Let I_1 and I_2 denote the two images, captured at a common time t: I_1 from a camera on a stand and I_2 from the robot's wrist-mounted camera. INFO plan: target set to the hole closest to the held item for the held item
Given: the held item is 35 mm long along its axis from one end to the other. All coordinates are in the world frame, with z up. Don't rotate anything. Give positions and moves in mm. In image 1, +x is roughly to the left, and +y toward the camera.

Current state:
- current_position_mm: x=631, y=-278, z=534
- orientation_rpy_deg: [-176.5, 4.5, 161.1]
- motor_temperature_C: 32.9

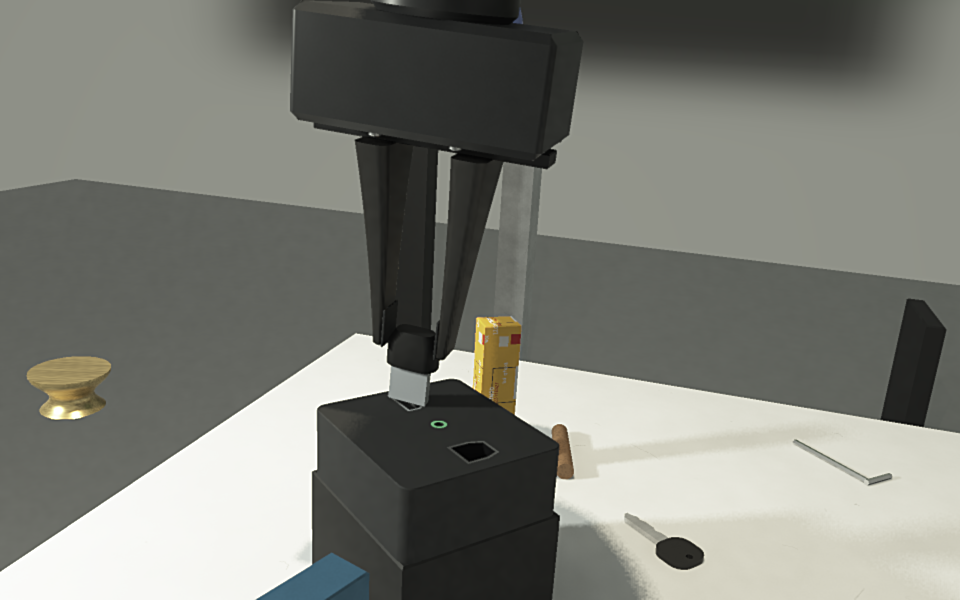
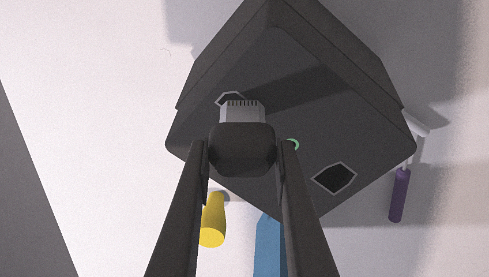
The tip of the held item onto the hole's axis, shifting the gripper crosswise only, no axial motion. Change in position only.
x=1, y=1, z=0
